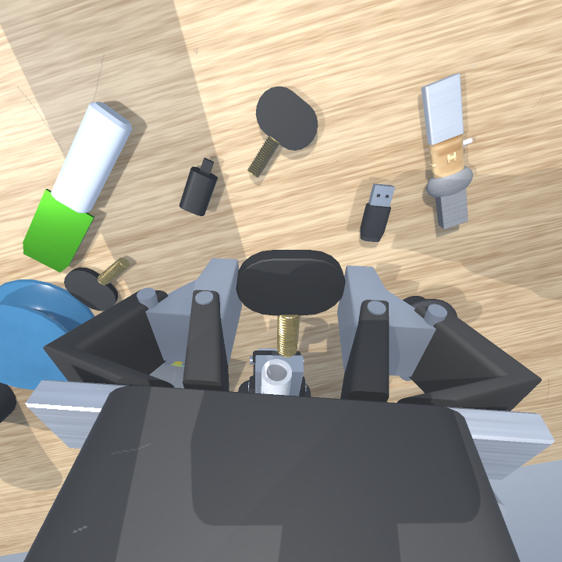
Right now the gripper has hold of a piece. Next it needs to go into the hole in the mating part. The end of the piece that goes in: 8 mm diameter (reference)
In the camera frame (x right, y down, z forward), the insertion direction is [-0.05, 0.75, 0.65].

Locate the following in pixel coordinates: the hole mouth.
x=276, y=371
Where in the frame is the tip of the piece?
x=287, y=349
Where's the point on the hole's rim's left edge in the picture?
x=266, y=370
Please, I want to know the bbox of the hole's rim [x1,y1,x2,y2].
[266, 363, 287, 381]
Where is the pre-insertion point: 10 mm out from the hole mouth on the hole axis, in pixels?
x=278, y=357
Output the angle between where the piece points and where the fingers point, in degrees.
90.0 degrees
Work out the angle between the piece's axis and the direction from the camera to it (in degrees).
36.9 degrees
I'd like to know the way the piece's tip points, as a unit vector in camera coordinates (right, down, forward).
[-0.02, 0.76, 0.66]
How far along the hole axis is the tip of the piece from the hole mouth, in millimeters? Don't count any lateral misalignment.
10.8 mm
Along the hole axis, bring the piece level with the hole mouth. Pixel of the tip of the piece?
x=285, y=365
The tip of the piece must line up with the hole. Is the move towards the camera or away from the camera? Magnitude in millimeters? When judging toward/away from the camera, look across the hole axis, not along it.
Towards, 3.3 mm
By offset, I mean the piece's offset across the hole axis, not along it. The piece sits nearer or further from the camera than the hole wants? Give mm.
Further, 3.3 mm.
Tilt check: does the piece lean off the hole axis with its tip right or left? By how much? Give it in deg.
Right, 1.8 degrees
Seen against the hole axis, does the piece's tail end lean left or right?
Left
